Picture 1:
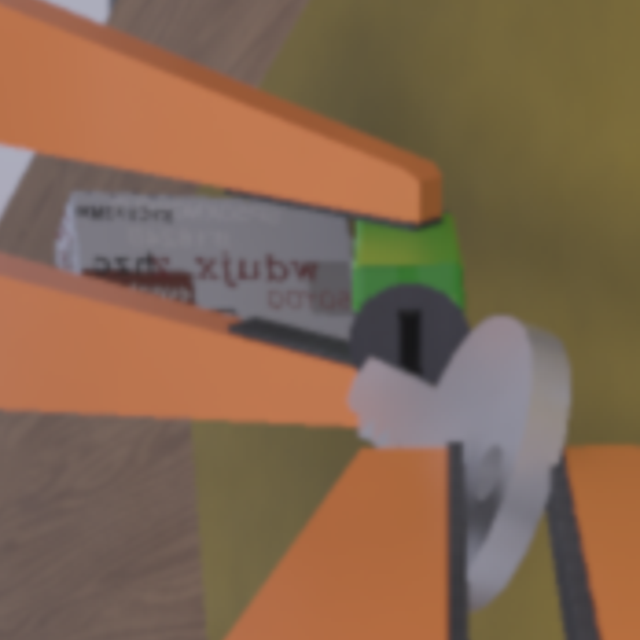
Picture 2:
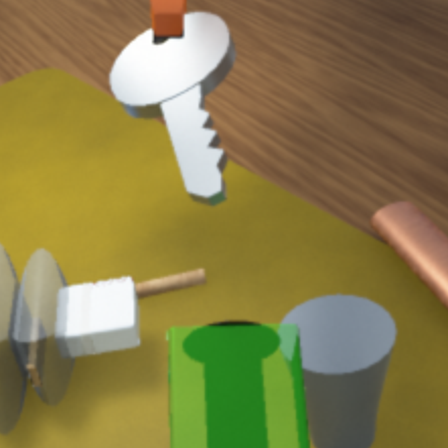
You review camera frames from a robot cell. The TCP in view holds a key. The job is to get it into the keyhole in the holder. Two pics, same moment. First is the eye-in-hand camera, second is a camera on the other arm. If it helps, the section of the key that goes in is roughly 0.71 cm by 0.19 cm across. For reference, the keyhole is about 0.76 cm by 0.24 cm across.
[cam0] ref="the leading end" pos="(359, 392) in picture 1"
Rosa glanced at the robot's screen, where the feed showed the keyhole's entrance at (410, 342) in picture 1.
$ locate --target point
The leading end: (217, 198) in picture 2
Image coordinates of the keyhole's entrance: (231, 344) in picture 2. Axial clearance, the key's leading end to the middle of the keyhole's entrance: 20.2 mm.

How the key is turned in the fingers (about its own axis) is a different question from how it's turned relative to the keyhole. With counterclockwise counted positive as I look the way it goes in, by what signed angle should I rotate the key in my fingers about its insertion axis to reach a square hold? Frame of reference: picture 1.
20.6°
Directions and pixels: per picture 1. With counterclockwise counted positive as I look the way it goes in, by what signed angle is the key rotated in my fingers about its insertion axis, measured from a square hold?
-20.6°
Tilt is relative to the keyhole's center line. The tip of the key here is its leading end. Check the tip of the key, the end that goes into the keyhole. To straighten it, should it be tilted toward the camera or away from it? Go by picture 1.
Toward the camera
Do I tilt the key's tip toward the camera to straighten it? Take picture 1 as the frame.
Yes.
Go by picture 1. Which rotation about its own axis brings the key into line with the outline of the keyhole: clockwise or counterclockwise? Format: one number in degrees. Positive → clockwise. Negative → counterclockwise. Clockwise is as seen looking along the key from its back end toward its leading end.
-22.4
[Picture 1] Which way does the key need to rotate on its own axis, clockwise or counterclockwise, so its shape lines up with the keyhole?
Counterclockwise
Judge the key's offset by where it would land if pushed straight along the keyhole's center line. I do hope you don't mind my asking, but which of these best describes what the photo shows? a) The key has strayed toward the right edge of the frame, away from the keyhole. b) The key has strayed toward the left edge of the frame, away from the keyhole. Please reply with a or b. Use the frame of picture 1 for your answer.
b
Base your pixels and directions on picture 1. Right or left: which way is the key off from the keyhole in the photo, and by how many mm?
Left, 5 mm
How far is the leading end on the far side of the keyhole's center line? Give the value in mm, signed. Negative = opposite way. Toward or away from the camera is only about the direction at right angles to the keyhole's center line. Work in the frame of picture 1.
-1
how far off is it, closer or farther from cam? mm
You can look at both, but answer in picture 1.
closer, 1 mm
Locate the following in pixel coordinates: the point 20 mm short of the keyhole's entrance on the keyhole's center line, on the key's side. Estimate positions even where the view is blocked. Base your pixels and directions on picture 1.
(413, 402)
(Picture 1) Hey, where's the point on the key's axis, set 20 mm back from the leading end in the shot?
(418, 426)
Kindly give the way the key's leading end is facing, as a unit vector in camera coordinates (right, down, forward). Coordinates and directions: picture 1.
[-0.27, -0.07, 0.96]
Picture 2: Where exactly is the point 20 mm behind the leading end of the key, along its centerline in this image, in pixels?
(190, 118)
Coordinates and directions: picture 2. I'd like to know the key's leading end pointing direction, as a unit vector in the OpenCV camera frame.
[0.19, 0.72, -0.67]
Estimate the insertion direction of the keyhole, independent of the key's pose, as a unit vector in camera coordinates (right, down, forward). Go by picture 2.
[0.03, 0.89, -0.46]
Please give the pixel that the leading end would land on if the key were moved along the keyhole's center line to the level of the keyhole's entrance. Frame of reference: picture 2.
(224, 327)
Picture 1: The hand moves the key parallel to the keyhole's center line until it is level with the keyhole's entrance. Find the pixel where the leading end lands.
(362, 333)
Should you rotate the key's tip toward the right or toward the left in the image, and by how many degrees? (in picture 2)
Toward the left, 9.9°
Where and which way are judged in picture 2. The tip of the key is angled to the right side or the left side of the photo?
It is angled to the right side.
